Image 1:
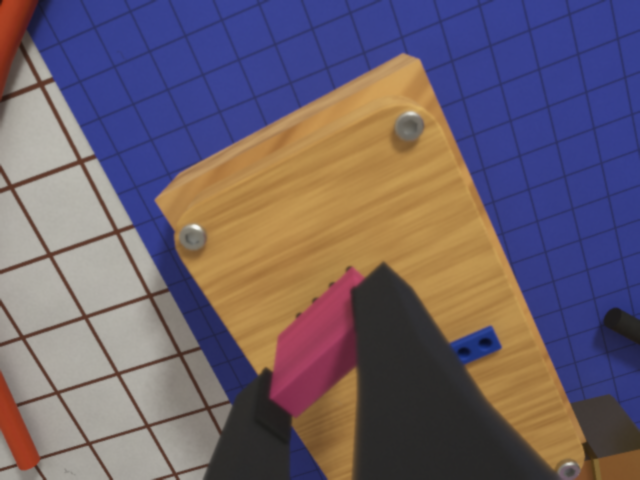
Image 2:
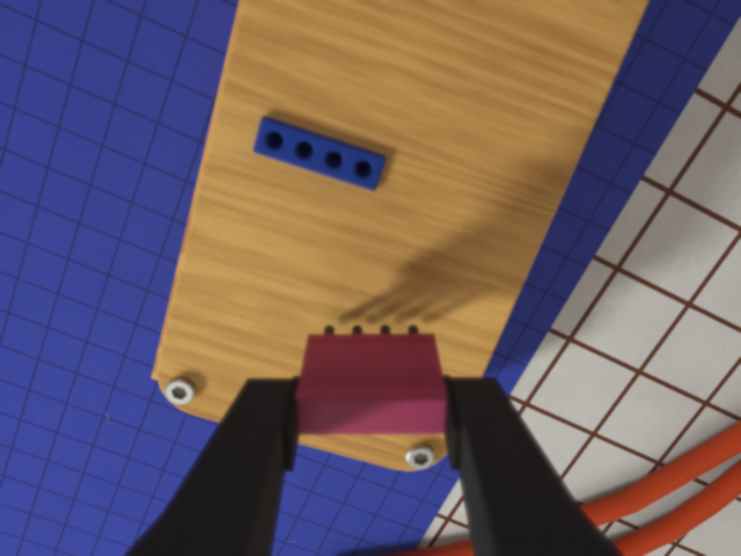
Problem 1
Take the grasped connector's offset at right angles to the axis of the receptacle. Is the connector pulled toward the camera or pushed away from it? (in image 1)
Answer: pulled

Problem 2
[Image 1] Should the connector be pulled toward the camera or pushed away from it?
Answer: pushed

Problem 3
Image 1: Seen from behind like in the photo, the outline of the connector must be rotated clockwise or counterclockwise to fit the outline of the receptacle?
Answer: clockwise

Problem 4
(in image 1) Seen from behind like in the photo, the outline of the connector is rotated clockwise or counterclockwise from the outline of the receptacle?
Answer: counterclockwise

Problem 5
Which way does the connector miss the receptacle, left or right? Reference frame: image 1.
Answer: left

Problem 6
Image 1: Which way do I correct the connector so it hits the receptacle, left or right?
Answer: right
